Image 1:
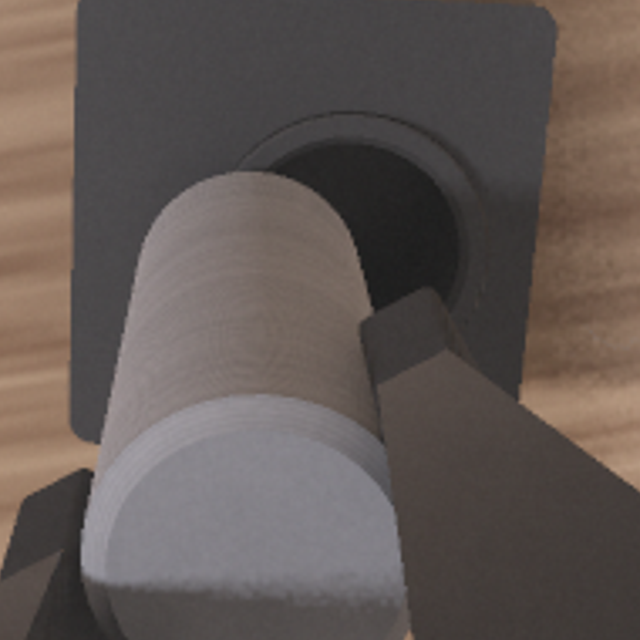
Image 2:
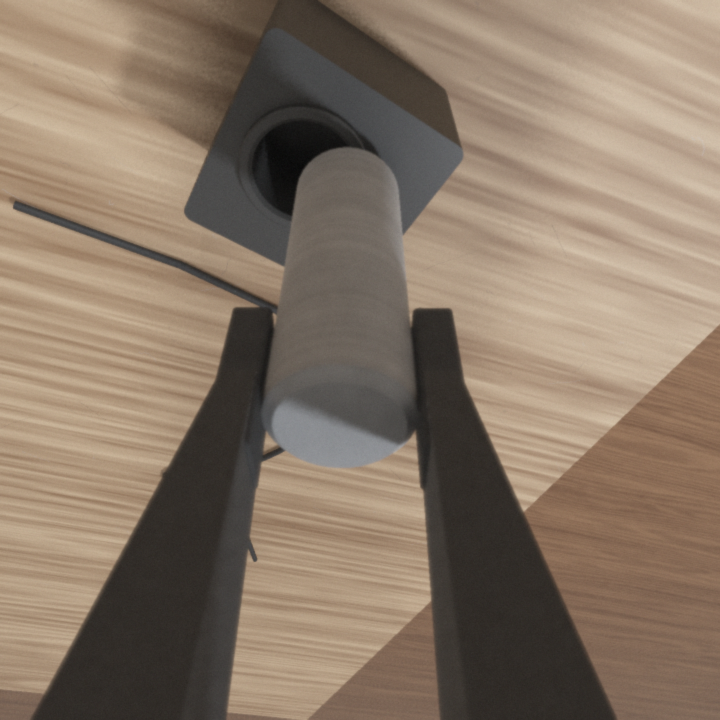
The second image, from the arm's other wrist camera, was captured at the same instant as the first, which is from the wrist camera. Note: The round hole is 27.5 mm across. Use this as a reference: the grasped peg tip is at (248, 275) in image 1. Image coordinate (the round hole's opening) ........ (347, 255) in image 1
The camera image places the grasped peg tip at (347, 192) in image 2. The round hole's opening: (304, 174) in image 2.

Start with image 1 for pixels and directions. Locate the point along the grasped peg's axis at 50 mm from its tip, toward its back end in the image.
(252, 425)
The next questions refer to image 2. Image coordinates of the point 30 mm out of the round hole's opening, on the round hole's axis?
(294, 237)
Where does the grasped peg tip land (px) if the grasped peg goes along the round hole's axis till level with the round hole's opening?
(348, 189)
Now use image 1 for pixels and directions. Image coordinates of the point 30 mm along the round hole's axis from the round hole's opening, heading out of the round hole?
(366, 331)
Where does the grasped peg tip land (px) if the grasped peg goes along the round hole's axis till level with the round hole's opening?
(248, 271)
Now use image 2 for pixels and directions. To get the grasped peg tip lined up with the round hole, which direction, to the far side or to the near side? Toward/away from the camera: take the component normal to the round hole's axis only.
Near side
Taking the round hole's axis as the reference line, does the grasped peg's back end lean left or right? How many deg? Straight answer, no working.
0 deg
